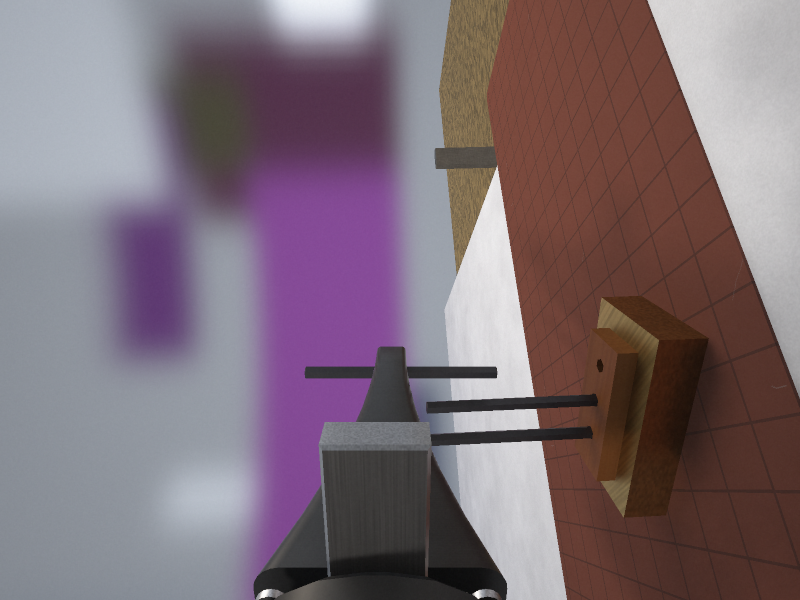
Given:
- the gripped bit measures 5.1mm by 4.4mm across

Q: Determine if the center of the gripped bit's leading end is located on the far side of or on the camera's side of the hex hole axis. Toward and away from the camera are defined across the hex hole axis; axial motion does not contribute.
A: far side

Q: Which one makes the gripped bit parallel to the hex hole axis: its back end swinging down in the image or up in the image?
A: down

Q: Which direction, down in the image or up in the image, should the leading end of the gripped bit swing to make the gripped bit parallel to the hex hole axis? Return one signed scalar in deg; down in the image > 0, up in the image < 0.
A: -2

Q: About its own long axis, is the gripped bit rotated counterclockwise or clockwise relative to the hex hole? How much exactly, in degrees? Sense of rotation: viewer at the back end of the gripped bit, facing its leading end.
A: Can't tell exactly from this view: probably between 21° clockwise and 14° counterclockwise. A closer look or another angle would help.

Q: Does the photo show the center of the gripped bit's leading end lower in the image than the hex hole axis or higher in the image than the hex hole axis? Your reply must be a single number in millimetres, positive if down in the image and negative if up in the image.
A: 0.9
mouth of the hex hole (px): (600, 365)
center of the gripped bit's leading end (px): (496, 372)
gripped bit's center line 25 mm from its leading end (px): (430, 372)
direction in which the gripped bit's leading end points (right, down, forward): [1.00, 0.00, 0.00]

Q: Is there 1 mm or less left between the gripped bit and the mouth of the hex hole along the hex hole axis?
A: no
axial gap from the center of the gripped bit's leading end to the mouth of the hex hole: 39.8 mm
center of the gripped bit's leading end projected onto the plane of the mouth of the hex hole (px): (598, 368)
